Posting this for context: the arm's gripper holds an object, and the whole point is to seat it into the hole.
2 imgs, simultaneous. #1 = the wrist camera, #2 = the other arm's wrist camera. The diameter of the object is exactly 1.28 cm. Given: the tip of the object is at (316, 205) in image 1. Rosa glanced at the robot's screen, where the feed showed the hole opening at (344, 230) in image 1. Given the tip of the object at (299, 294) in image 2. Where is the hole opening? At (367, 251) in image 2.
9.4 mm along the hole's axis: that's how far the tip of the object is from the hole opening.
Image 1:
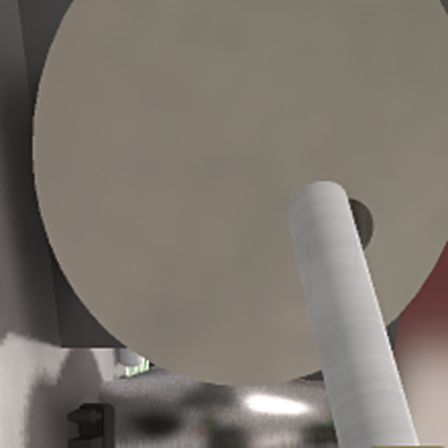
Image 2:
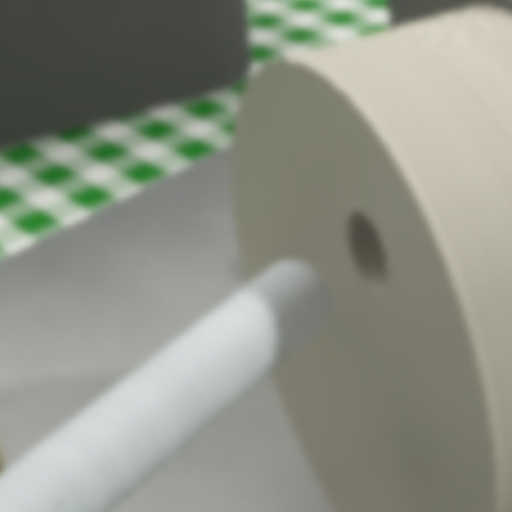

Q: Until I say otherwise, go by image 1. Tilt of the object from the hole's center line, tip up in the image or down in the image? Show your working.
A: Tip at (316, 205)
50 mm back along its center line: (367, 403)
If it were straight, that would be at (367, 244)
The difference has a component of 174.8 px down in the image
At about 6.25 px/mm, that's 174.8 / 6.25 = 28.0 mm
Its rear end leans asin(28.0 / 50) = 34° that way, so its tip points up in the image
Answer: up
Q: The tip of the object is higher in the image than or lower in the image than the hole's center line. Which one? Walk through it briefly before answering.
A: Tip at (316, 205), hole at (344, 230)
Gap along the axis ≈ 9.4 mm
Pushed straight in, it lands at (310, 200)
Its miss has a component of 29.9 px up in the image
Scale that way ≈ 4.78 px/mm
Offset = 29.9 / 4.78 = 6.3 mm
Answer: higher
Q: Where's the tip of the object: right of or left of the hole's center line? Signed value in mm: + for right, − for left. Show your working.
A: Tip at (316, 205), hole at (344, 230)
Gap along the axis ≈ 9.4 mm
Pushed straight in, it lands at (310, 200)
Its miss has a component of 37.1 px left
Scale that way ≈ 4.37 px/mm
Offset = 37.1 / 4.37 = 8.5 mm
Answer: -8.5
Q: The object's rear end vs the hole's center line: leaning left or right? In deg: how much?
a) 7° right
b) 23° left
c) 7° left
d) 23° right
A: a
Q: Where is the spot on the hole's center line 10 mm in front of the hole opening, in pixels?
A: (352, 237)
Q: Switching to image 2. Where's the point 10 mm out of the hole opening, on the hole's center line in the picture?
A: (310, 269)
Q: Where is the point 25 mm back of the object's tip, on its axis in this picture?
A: (215, 363)
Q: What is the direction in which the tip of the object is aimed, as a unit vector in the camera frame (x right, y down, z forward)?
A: [0.52, -0.42, 0.74]
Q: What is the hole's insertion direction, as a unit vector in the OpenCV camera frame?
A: [0.91, -0.29, 0.30]
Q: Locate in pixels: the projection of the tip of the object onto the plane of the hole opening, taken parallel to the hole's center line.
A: (351, 278)
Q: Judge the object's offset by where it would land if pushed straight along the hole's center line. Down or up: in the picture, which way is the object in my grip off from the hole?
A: down
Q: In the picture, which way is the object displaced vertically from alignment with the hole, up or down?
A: Down
